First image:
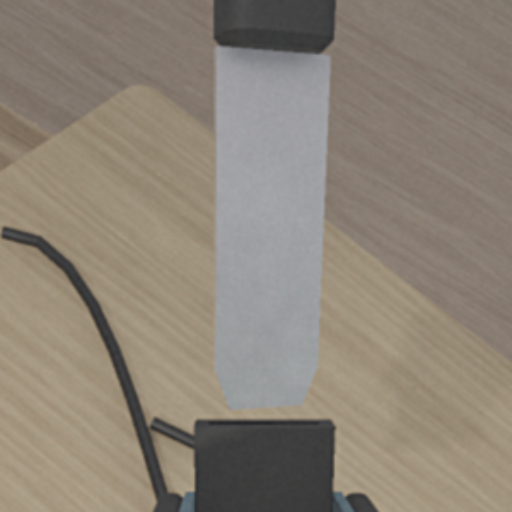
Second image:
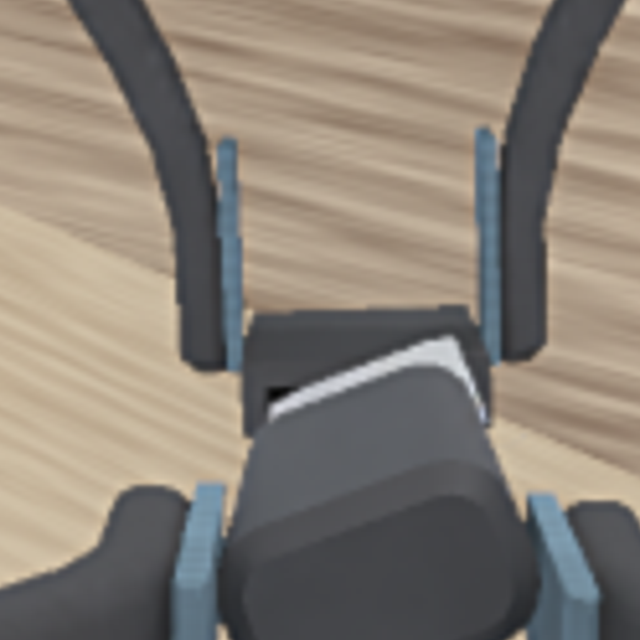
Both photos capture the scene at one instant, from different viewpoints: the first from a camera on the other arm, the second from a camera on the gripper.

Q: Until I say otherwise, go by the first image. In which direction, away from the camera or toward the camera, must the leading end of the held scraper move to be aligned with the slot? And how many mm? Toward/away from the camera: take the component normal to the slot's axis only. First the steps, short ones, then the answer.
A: Tip at (266, 407), slot at (264, 423)
Gap along the axis ≈ 4.3 mm
Pushed straight in, it lands at (265, 427)
Its miss has a component of 3.9 px toward the camera
Scale that way ≈ 0.94 px/mm
Offset = 3.9 / 0.94 = 4.1 mm
=> away, 4.1 mm
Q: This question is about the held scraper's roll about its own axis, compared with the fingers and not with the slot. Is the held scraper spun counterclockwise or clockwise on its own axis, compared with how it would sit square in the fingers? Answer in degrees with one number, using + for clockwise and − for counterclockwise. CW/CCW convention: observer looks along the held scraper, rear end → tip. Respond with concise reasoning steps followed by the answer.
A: Across its tip, its midline runs from (229, 409) to (301, 404)
Square in the fingers, that would run from (227, 406) to (304, 408)
So it's rolled about 23° counterclockwise
=> -23
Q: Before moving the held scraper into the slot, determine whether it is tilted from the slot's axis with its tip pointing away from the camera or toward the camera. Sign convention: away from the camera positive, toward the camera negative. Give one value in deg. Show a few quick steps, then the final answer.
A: If it were straight, the held scraper would be seen about 80° from end-on
It's seen about 77° from end-on
Its rear end leans 80 - 77 = 3° toward the camera, so its tip points away from the camera
=> 3
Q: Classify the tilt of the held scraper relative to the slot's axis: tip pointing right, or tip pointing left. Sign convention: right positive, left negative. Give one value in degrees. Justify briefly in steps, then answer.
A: Tip at (266, 407)
50 mm back along its center line: (271, 148)
If it were straight, that would be at (268, 149)
The difference has a component of 2.9 px right
At about 5.23 px/mm, that's 2.9 / 5.23 = 0.6 mm
Its rear end leans asin(0.6 / 50) = 1° that way, so its tip points left
=> -1
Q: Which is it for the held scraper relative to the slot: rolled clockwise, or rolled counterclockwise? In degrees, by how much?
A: counterclockwise, 19 deg
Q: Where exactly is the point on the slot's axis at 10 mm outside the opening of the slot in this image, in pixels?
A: (264, 377)
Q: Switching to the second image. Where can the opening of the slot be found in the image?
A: (366, 396)
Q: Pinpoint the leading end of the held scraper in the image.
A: (364, 368)
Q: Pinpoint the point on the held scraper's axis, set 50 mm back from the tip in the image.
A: (368, 430)
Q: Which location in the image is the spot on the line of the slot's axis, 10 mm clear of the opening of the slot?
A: (368, 411)
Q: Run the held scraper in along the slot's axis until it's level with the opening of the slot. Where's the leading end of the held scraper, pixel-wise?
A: (363, 362)
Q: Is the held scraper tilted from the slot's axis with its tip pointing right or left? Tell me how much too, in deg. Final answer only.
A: right, 1 deg
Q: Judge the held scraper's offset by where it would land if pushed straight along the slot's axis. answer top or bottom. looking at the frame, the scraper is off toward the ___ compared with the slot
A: top
